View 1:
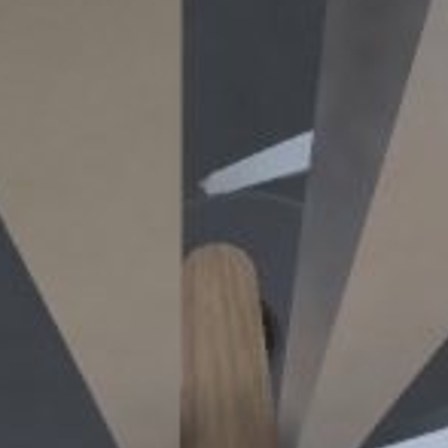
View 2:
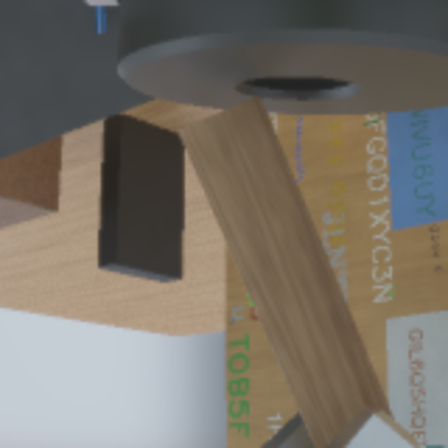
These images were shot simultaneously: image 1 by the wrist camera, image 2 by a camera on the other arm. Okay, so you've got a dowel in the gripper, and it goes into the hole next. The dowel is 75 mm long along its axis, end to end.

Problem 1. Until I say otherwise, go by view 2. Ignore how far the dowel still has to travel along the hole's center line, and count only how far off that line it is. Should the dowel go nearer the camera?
No
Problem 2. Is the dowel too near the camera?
Yes
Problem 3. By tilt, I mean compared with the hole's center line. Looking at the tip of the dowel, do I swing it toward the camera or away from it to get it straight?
Away
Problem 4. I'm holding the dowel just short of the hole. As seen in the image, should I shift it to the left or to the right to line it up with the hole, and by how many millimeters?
To the right, 11.9 mm
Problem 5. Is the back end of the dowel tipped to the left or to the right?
right
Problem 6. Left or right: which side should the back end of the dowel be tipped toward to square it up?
Left
